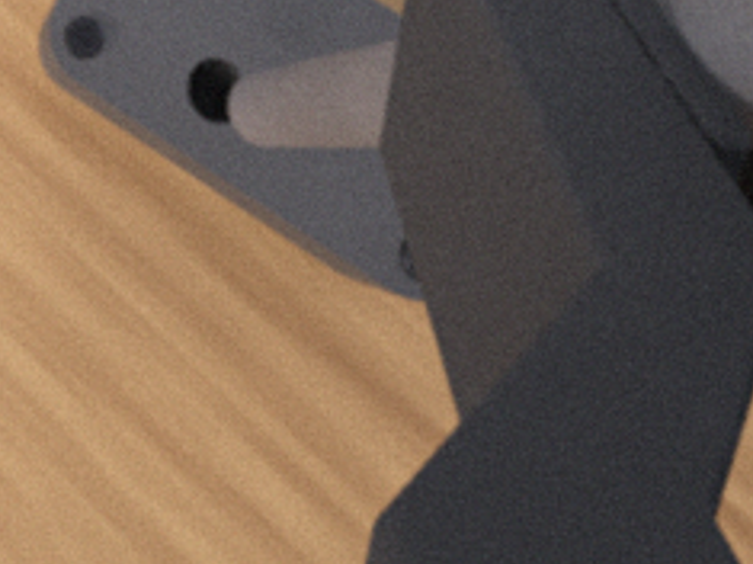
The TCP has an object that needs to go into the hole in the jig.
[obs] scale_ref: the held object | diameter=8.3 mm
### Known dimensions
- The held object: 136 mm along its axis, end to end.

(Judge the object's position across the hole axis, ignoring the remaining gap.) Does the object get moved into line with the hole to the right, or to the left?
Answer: left
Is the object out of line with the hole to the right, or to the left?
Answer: right
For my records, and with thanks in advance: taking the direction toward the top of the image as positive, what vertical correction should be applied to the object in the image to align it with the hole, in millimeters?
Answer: +2.8 mm
